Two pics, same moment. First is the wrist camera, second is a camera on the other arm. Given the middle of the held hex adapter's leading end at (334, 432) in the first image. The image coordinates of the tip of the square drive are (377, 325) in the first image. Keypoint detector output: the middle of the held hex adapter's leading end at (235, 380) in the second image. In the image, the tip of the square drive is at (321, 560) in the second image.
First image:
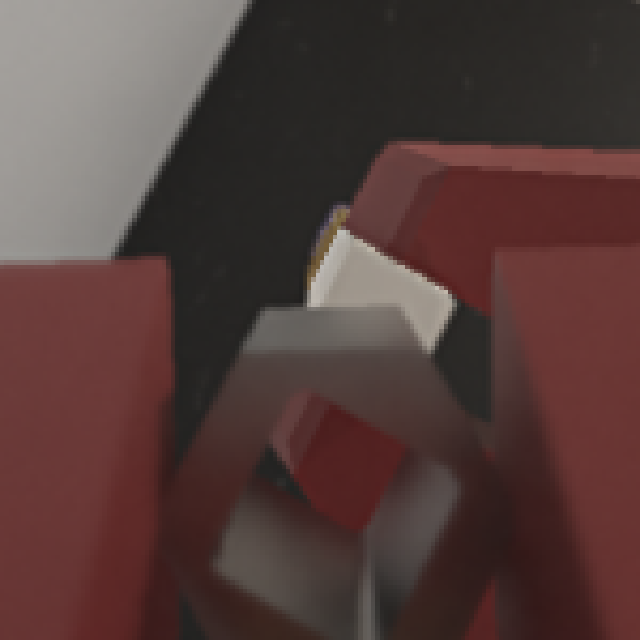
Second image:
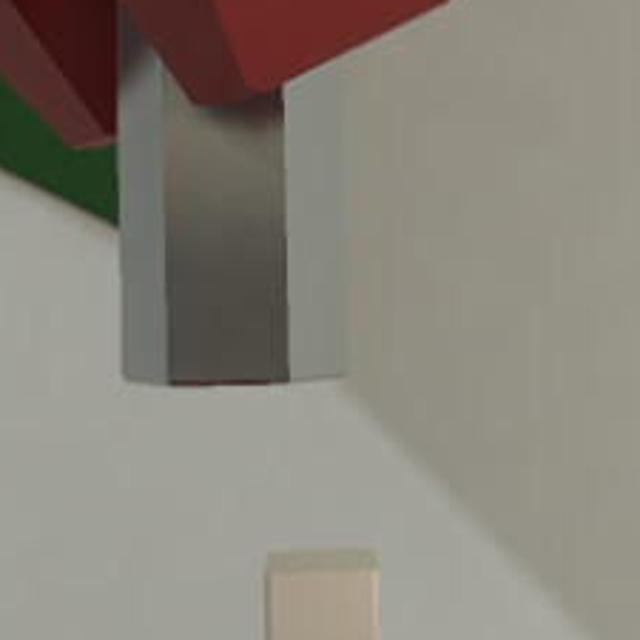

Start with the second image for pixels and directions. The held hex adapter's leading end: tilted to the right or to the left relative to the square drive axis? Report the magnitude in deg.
0 deg
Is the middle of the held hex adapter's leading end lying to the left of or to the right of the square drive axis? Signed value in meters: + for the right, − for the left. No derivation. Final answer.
-0.0047
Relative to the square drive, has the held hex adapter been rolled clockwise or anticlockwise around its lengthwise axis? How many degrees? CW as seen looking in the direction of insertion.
0 deg
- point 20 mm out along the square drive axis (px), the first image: (388, 356)
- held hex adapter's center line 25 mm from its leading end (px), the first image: (335, 519)
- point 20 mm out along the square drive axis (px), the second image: (313, 211)
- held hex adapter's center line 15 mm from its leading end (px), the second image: (230, 121)
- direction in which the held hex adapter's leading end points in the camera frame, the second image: [0.02, 1.00, -0.05]
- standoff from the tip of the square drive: 0.0104 m
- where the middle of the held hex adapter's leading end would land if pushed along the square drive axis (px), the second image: (238, 562)
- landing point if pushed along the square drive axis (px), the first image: (333, 408)
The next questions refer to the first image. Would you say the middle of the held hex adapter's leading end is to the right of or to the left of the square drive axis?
left
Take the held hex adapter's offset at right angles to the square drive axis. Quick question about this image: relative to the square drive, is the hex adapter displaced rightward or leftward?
It's displaced leftward.
